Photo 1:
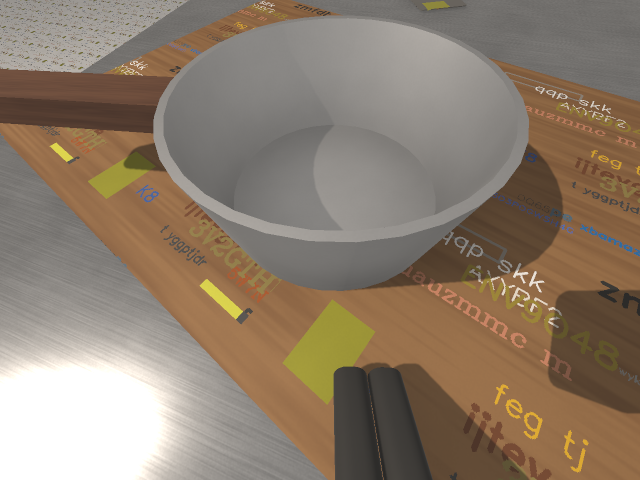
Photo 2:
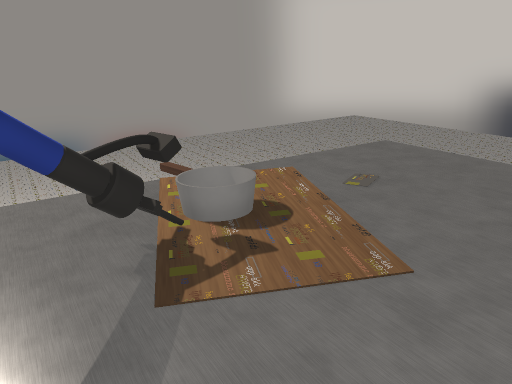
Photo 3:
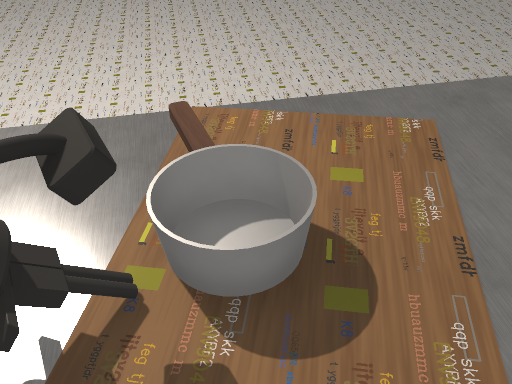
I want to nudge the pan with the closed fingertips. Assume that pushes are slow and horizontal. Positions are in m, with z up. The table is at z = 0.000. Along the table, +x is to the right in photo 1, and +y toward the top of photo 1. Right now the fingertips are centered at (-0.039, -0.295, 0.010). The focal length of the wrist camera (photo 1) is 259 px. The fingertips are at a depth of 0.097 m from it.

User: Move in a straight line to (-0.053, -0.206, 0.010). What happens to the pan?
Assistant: It slides along with almost no turn.

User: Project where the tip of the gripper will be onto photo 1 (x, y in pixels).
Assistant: (326, 194)

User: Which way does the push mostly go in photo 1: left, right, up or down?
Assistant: up

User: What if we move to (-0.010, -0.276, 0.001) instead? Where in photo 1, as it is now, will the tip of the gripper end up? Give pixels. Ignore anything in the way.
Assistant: (428, 328)

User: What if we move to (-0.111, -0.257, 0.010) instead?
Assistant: (200, 282)

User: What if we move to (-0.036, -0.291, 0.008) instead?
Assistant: (374, 366)
